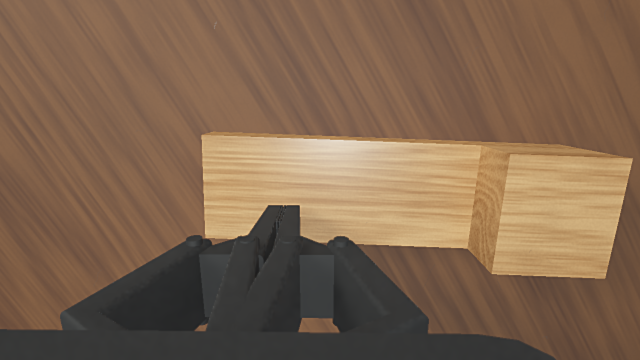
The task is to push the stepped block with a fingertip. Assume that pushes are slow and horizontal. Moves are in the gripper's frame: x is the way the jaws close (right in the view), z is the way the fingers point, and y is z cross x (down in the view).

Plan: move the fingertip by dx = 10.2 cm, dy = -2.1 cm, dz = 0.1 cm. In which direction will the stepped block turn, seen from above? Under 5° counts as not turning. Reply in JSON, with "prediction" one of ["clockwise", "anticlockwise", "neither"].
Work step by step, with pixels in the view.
The push goes from (284, 228) to (548, 178).
In the view, it goes mostly right.
The center of mass is at (425, 195). Projected to the push's height, it's at (431, 200).
The push's line passes through the center of mass.
Pushing right, through the center of mass, slides it with almost no turn.
Answer: {"prediction": "neither"}

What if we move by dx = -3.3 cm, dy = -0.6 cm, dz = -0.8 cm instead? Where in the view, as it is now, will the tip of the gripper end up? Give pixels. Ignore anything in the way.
(194, 222)

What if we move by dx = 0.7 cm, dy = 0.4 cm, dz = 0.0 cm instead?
(301, 237)
